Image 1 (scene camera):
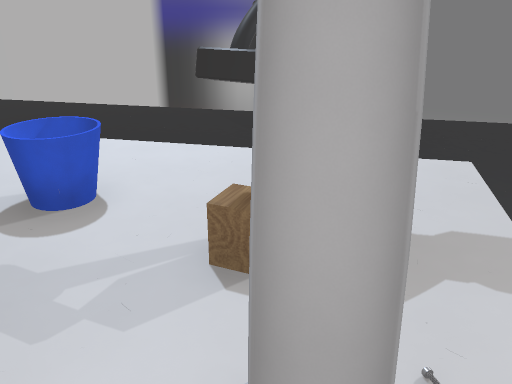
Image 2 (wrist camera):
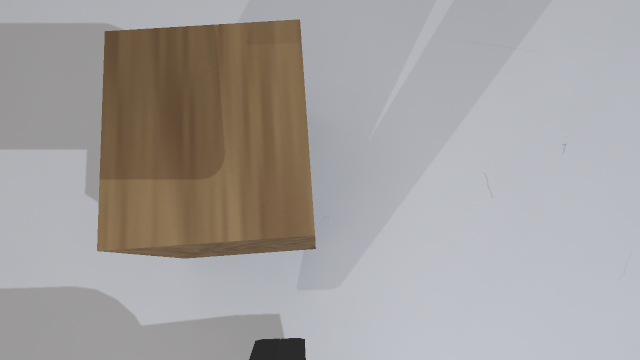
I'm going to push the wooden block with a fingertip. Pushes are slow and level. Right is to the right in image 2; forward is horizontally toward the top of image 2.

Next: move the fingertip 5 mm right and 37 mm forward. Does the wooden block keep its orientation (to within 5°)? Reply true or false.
false

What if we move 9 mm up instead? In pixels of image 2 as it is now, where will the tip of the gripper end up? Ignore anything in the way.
[278, 355]
